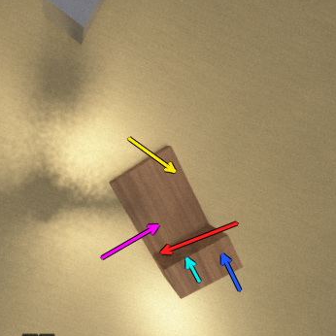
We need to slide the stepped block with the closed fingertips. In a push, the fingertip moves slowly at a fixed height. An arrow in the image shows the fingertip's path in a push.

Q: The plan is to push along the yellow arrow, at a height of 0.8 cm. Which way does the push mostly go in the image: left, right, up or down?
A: right

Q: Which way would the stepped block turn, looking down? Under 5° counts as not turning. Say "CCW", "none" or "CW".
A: CW
